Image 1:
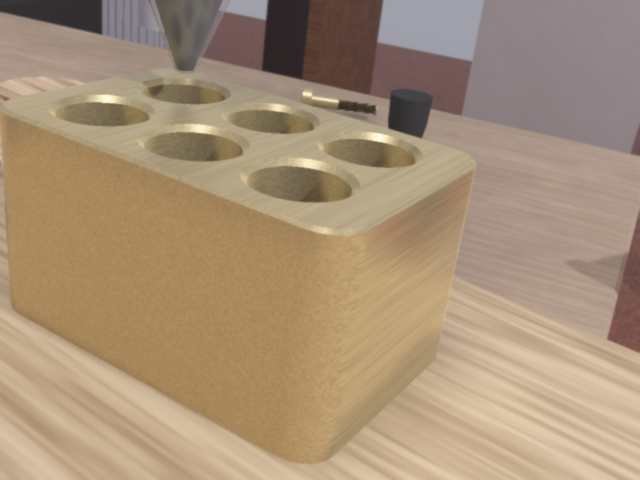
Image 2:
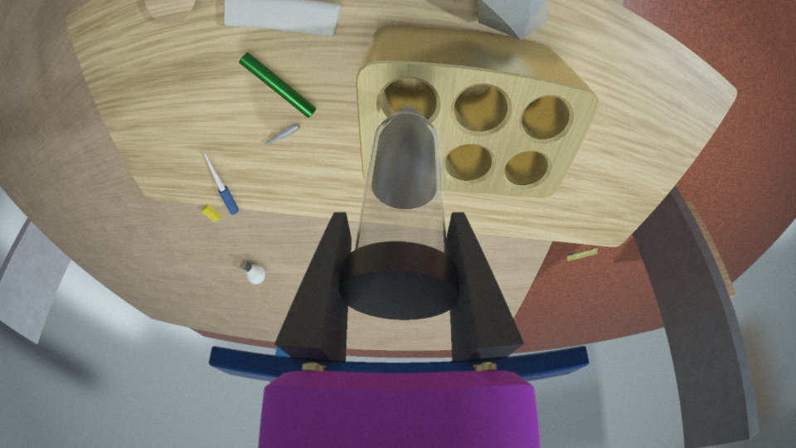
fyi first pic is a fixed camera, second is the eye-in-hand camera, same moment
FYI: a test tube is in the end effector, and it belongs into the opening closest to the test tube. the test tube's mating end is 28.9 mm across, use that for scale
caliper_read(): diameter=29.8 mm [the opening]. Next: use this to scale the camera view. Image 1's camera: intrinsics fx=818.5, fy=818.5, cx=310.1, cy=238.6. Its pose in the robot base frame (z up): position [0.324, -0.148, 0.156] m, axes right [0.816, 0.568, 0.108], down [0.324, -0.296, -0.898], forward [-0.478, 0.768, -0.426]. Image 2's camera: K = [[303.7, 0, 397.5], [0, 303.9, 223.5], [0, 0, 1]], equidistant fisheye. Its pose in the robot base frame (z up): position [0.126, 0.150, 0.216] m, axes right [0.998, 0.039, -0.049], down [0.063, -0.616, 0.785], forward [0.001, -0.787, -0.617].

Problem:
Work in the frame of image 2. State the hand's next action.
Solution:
It's lined up and straight, so slide it straight in.
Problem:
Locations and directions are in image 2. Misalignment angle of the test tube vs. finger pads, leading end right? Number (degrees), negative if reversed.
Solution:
3
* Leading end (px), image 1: (185, 71)
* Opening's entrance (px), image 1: (184, 90)
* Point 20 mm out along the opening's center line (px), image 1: (186, 35)
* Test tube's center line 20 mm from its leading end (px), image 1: (187, 14)
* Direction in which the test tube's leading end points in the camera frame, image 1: [-0.11, 0.90, 0.43]
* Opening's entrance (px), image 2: (408, 105)
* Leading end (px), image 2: (407, 111)
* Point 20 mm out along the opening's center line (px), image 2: (407, 125)
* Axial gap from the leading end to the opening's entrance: 7.0 mm
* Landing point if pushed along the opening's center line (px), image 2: (408, 104)
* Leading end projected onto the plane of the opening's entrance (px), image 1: (184, 90)
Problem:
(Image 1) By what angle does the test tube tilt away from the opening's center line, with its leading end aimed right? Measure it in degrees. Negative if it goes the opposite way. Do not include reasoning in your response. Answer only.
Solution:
0
